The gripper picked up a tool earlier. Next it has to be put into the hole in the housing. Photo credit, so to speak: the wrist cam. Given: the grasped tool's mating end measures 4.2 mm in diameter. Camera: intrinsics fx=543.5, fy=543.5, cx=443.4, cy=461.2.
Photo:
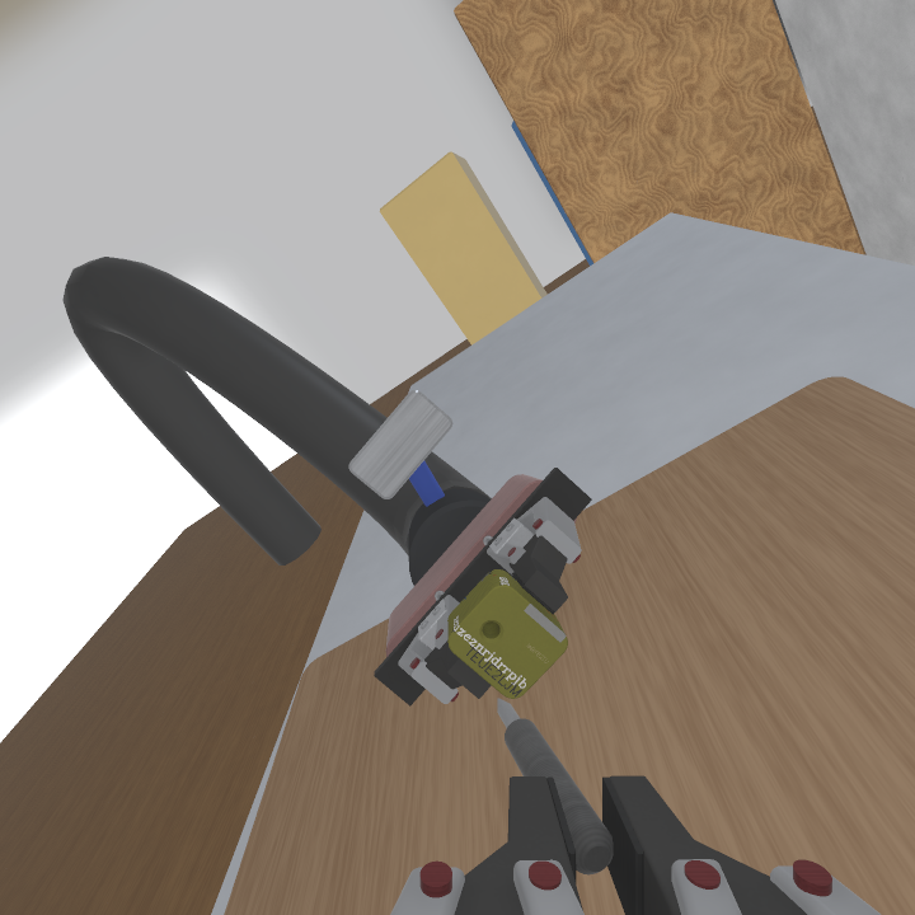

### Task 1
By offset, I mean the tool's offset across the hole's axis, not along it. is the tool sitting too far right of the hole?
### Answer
no

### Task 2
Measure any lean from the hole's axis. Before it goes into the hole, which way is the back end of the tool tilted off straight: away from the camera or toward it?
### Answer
The back end is tilted 3.1° toward the camera.

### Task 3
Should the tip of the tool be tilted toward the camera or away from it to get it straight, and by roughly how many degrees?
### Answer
Toward the camera, 3.1°

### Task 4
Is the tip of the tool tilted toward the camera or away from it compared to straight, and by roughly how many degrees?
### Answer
Away from the camera, 3.1°

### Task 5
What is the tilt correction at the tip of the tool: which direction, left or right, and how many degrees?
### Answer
Right, 11.1°

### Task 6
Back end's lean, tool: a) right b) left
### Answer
a

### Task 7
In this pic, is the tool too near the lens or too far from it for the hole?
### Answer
Too far
